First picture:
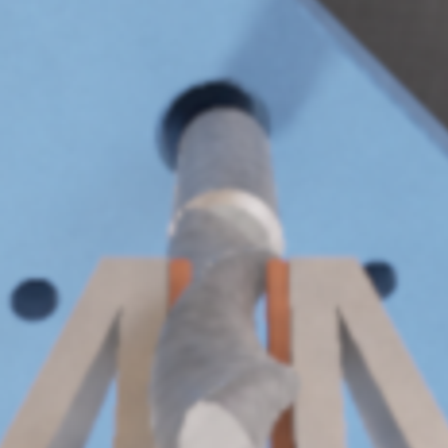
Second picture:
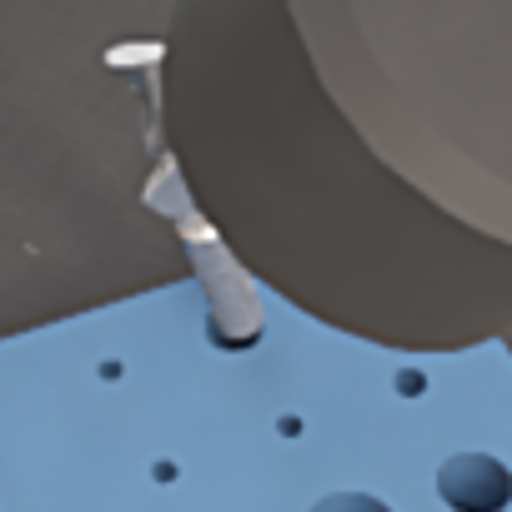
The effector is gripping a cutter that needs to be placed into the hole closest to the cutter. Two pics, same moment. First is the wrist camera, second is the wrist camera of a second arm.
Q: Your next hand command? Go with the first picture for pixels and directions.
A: Swing the cutter's rear end 5 deg right and 14 deg farther from the camera, pivoting on its leading end. Shift the cutter 1.7 mm closer to the camera. Then guide it straight in.
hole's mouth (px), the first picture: x=213, y=131
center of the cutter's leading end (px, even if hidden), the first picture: x=224, y=152
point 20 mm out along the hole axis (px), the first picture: x=247, y=219
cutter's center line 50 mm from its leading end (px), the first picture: x=225, y=311
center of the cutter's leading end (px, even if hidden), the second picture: x=241, y=320
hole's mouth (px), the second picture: x=232, y=328
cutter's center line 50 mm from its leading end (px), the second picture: x=179, y=164
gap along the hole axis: 2.0 mm
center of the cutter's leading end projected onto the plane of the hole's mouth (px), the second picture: x=241, y=327
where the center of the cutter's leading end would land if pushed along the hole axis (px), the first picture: x=221, y=144
